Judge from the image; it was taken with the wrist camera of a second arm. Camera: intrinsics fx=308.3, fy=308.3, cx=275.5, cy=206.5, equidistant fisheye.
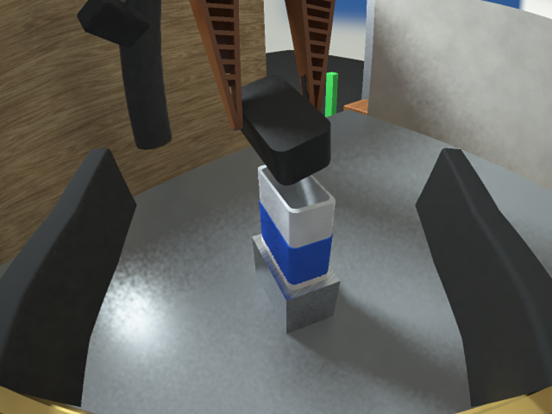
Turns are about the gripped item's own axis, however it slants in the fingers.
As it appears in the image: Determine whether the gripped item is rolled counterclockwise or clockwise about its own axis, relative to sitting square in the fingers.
Counterclockwise

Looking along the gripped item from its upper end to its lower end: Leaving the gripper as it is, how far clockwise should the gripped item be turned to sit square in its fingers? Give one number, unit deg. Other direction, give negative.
11

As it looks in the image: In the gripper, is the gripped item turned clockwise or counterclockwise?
Counterclockwise

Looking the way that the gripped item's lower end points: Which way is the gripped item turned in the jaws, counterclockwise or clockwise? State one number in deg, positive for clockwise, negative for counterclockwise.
-11
